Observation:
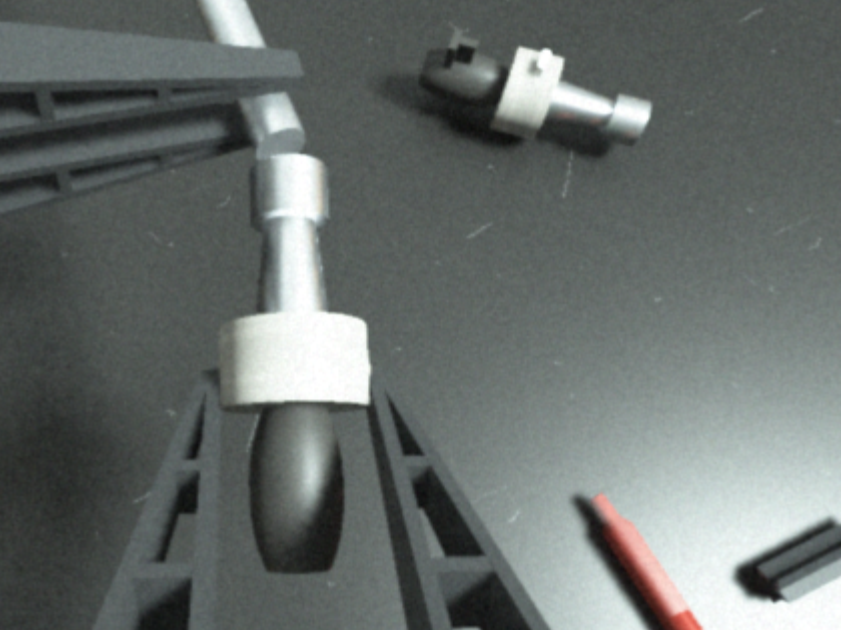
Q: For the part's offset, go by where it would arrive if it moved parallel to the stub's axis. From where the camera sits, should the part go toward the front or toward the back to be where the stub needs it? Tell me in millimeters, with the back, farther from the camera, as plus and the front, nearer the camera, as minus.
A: -1.3 mm
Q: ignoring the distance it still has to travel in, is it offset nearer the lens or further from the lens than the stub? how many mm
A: further from the lens, 1.3 mm
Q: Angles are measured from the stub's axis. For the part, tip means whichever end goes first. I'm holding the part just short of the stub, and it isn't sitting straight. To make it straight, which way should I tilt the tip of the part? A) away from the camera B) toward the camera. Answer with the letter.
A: A
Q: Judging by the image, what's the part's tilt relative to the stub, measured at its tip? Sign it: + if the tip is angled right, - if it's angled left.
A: 20°
